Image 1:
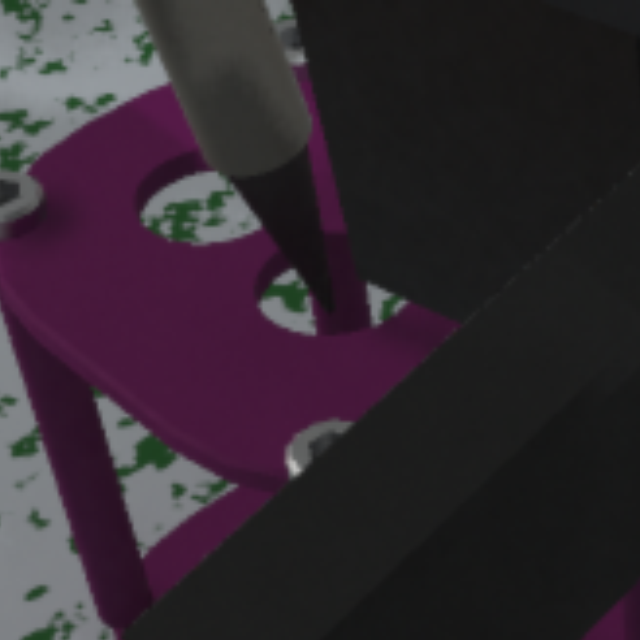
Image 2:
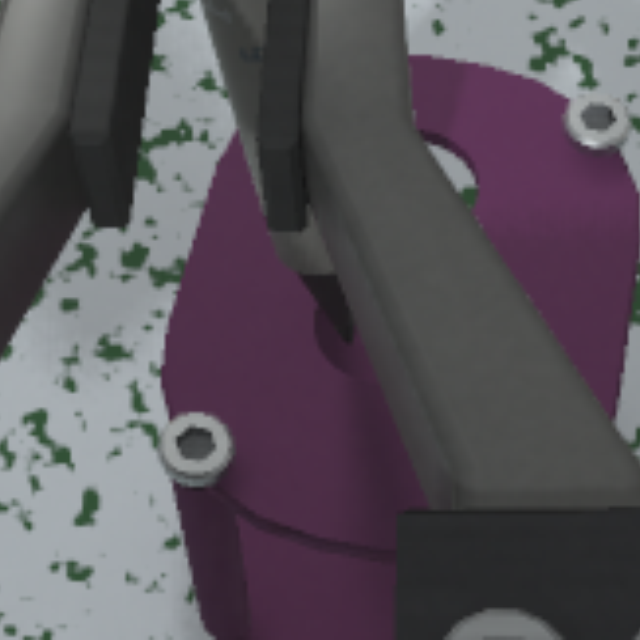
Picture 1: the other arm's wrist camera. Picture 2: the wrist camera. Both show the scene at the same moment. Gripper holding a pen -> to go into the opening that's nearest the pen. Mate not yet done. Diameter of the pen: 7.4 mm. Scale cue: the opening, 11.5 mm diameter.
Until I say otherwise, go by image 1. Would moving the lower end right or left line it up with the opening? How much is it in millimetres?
Right, 0.7 mm
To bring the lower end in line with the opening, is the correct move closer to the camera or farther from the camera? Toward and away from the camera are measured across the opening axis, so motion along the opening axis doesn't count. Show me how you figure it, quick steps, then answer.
Image 1: lower end at (330, 309), opening at (335, 282)
Image 2: lower end at (349, 340), opening at (381, 323)
Let g be the gap along the axis, d the offset away from image 1's camera, and s the offset to the right in image 1
s ≈ -0.7 mm
In image 1 it looks -1.8 mm out along the axis: 0.8 g + 0.6 d = -1.8
In image 2 it looks -2.6 mm across the axis (right is positive): 0.67 d + 0.74 s = -2.6
Solving: g = 0.1 mm, d = -3.1 mm
Final answer: Farther
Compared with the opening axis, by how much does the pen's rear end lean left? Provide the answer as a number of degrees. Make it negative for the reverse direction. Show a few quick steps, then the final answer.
Lower end at (330, 309)
20 mm back along its center line: (230, 72)
If it were straight, that would be at (284, 53)
The difference has a component of 57.2 px left
At about 15.98 px/mm, that's 57.2 / 15.98 = 3.6 mm
Its rear end leans asin(3.6 / 20) = 10° that way, so its lower end points right
Final answer: +10
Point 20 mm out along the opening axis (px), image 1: (290, 26)
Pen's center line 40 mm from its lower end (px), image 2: (261, 18)
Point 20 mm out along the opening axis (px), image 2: (385, 198)
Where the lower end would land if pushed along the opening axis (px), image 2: (349, 342)
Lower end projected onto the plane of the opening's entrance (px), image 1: (330, 312)
